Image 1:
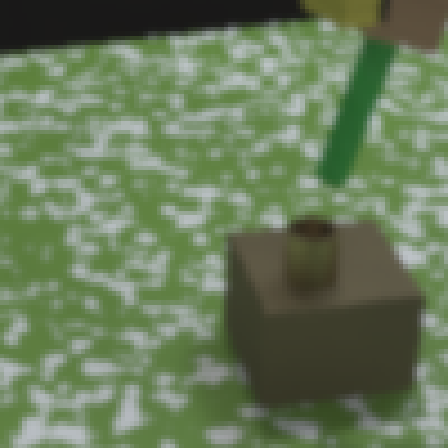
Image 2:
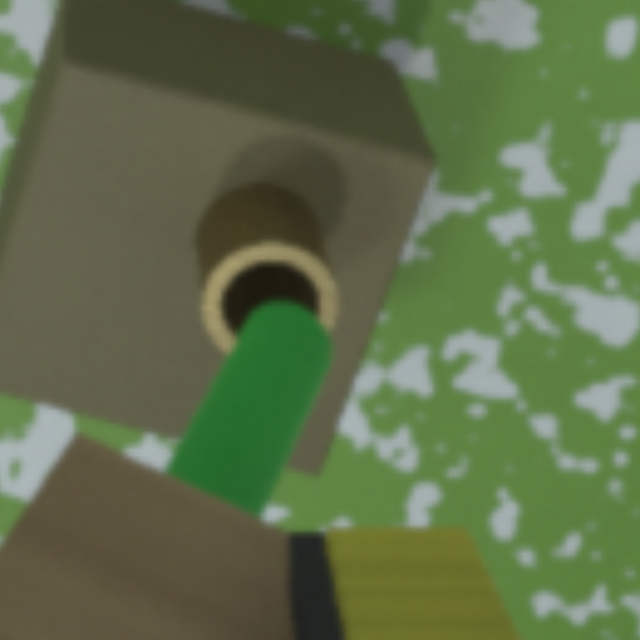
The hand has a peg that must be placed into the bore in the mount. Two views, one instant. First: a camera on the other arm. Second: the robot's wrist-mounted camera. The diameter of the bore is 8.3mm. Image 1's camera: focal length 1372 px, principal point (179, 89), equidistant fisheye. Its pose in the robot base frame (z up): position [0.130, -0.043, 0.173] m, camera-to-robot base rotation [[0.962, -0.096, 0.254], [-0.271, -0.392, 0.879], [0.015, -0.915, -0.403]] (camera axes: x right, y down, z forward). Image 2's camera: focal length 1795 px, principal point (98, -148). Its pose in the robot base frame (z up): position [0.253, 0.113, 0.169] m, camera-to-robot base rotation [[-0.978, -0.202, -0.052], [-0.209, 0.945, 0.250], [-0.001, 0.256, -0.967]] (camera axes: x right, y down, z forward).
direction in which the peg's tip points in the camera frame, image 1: [-0.32, 0.92, 0.25]
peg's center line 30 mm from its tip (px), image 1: (382, 41)
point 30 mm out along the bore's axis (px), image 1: (322, 93)
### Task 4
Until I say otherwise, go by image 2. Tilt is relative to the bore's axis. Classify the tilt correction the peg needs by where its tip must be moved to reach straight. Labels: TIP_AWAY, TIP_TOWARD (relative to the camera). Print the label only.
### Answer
TIP_TOWARD
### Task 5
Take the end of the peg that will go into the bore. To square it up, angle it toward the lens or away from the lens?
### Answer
Toward the lens
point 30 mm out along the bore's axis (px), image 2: (311, 531)
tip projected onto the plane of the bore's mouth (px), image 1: (324, 238)
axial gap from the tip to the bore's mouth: 13 mm
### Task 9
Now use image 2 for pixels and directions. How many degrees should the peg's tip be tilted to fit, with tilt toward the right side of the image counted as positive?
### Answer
-19°
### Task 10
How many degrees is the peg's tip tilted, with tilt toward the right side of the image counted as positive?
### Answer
19°
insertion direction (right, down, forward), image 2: [0.00, -0.26, 0.97]
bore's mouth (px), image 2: (270, 305)
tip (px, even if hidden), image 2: (290, 338)
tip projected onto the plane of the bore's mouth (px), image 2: (274, 257)
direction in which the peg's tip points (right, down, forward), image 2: [0.33, -0.23, 0.91]
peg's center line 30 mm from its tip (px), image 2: (171, 577)
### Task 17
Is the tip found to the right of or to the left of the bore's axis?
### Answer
right
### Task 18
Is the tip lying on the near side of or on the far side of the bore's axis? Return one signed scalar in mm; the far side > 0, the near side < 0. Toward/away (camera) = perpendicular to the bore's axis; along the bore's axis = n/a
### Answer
-4
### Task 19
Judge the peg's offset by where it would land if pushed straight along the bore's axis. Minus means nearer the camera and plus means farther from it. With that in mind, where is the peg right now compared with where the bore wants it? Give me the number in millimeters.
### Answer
-4 mm
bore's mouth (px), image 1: (313, 228)
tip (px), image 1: (328, 182)
